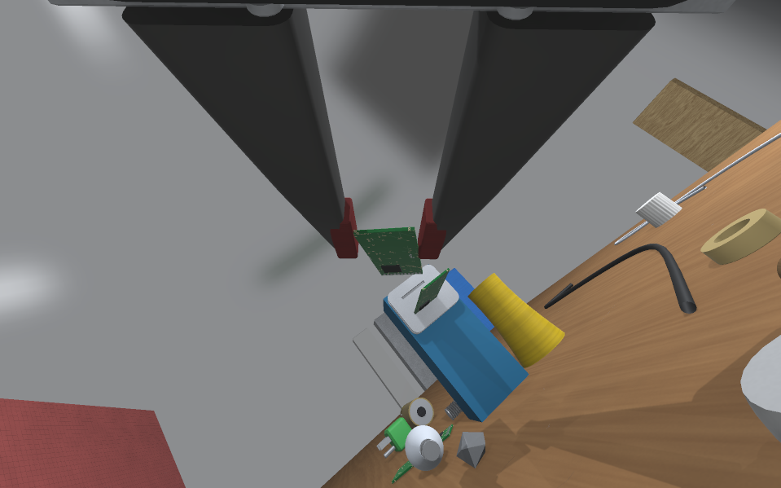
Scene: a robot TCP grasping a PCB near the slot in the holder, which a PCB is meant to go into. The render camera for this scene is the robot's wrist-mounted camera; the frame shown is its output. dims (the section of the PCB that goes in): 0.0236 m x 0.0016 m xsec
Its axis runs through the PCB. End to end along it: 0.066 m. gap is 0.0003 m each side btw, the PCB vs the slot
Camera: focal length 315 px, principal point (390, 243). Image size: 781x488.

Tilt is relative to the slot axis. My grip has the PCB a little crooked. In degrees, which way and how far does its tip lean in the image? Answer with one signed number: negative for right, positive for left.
-7°
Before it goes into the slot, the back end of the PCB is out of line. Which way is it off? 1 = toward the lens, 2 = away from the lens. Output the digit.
1
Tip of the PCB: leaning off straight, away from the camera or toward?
Away
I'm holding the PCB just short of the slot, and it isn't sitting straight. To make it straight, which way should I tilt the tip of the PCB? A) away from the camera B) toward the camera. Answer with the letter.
B
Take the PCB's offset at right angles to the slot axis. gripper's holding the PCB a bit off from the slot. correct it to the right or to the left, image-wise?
to the right
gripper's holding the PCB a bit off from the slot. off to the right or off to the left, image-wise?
to the left
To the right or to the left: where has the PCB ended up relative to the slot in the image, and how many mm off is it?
To the left, 9 mm
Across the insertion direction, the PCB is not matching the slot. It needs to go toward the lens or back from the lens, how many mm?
Back from the lens, 20 mm.
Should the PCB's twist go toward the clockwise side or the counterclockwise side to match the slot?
counterclockwise
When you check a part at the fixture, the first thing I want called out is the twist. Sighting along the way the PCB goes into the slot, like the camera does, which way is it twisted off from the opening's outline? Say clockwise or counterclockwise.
clockwise
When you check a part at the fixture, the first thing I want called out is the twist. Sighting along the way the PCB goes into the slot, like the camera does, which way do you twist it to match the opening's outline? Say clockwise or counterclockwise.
counterclockwise
